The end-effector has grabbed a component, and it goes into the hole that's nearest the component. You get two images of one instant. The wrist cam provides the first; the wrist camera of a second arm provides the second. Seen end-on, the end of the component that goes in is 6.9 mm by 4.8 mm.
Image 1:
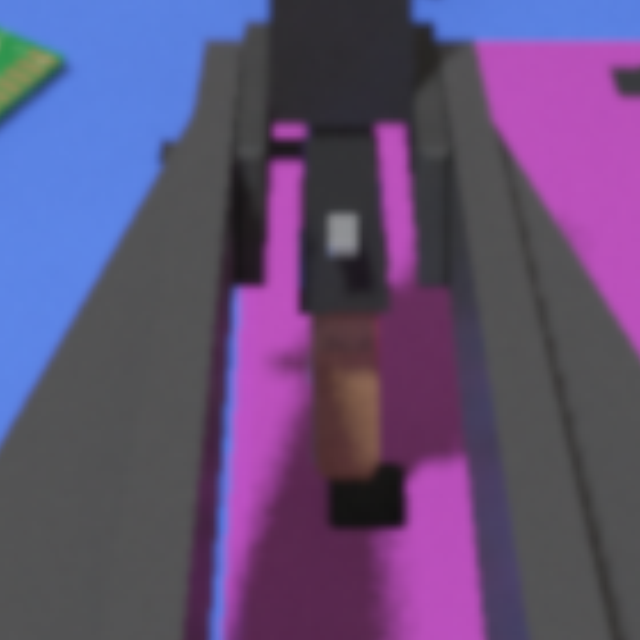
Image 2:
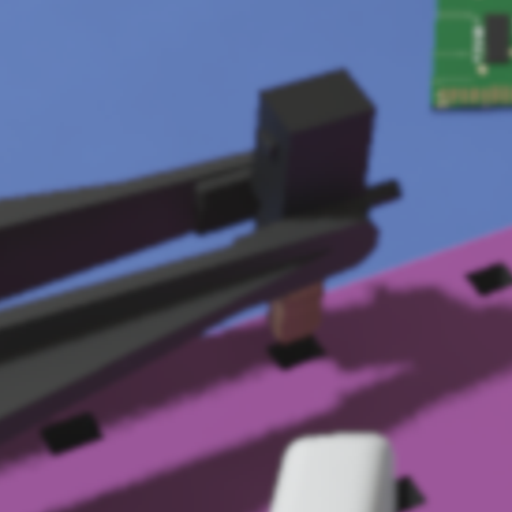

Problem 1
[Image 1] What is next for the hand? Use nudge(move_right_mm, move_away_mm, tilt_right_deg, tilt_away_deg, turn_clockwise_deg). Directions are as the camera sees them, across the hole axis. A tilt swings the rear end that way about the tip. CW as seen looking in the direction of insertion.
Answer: nudge(1.5, 0.2, 1, 0, 0)
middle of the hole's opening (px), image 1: (367, 495)
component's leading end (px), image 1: (345, 456)
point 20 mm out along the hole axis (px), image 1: (368, 233)
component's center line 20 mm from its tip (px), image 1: (342, 192)
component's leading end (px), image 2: (292, 330)
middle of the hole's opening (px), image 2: (296, 351)
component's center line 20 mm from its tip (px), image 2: (302, 235)
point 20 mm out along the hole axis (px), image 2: (308, 258)
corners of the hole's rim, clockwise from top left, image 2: (263, 346), (310, 329), (328, 355), (281, 373)
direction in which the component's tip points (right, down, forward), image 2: [-0.16, 0.80, 0.58]
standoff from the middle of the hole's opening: 3 mm
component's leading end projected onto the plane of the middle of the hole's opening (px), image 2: (290, 344)
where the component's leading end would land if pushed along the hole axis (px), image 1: (345, 496)
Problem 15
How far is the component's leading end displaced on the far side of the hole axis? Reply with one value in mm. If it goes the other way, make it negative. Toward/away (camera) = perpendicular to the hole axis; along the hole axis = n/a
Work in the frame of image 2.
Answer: 1
